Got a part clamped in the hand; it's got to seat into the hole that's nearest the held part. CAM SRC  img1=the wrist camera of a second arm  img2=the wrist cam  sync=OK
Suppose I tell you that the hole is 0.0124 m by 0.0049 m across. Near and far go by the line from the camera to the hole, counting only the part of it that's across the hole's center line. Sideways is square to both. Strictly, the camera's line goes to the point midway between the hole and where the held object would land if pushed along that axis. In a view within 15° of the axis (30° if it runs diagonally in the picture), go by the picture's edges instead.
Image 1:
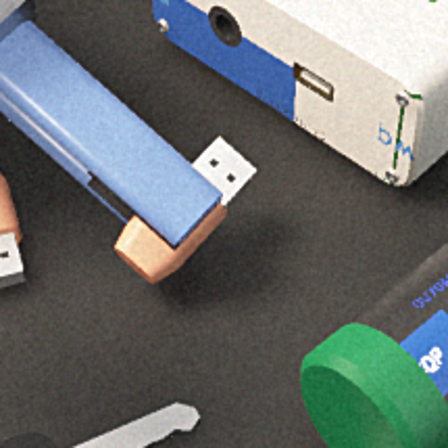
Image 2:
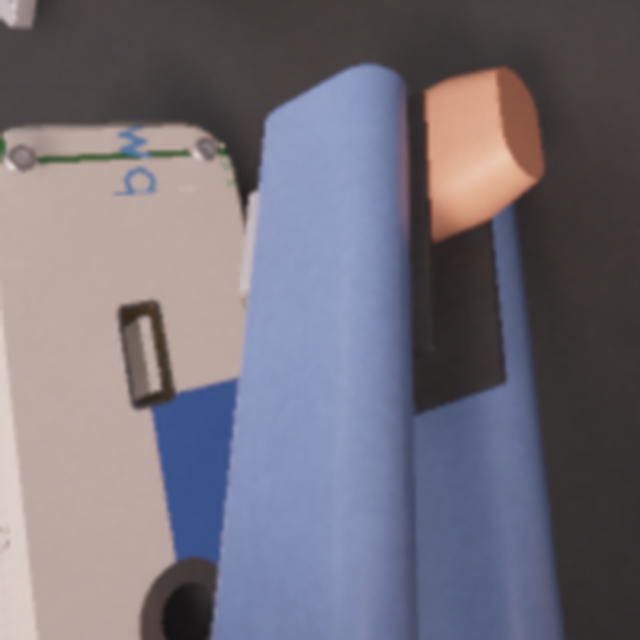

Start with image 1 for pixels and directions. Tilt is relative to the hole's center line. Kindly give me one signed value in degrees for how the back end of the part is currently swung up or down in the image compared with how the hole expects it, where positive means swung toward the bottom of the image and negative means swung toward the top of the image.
+9°
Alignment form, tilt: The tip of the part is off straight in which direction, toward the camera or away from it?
The tip is off straight by 13° toward the camera.
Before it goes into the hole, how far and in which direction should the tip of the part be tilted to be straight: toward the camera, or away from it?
13° away from the camera
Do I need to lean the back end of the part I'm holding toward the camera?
Yes.
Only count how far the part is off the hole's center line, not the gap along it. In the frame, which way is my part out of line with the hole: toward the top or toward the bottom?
bottom
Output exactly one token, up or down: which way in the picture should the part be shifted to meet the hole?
up
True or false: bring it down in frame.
False
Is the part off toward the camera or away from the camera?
toward the camera
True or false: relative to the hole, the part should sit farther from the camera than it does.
True
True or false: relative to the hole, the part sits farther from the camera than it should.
False
